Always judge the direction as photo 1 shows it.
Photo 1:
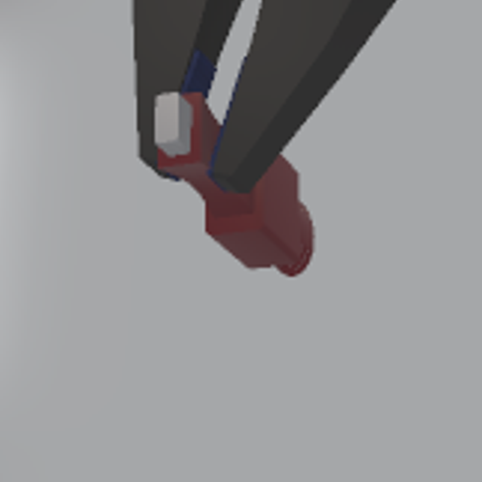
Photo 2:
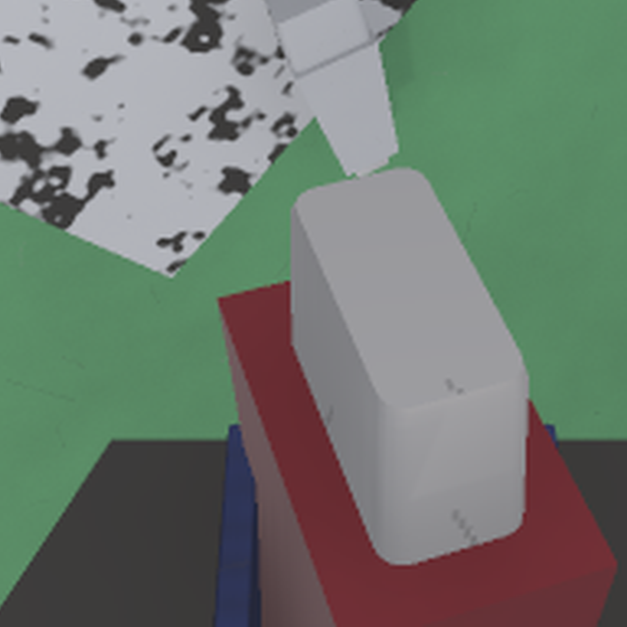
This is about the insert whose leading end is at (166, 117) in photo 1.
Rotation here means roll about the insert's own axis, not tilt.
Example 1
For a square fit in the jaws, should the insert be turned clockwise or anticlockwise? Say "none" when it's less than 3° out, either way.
Clockwise
